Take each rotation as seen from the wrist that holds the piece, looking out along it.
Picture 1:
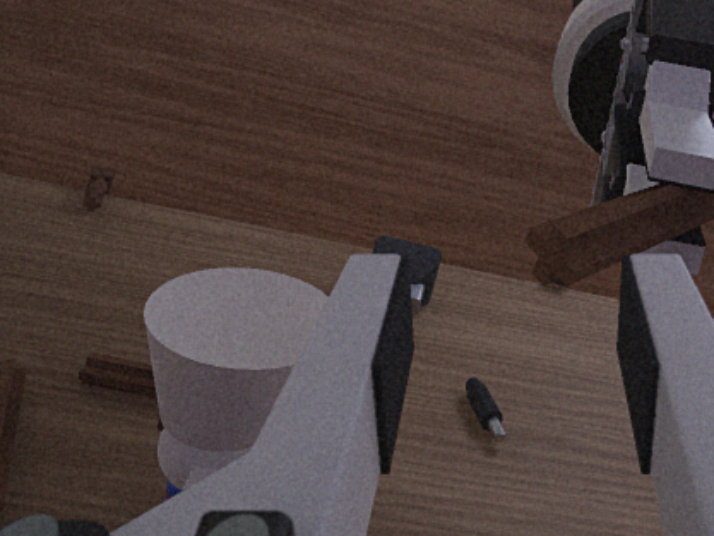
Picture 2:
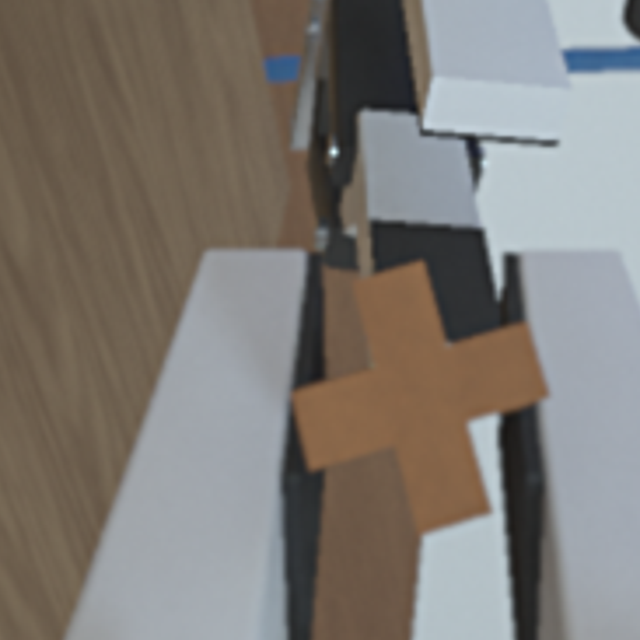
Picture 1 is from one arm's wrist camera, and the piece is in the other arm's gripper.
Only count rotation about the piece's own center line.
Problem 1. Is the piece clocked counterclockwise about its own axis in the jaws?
yes
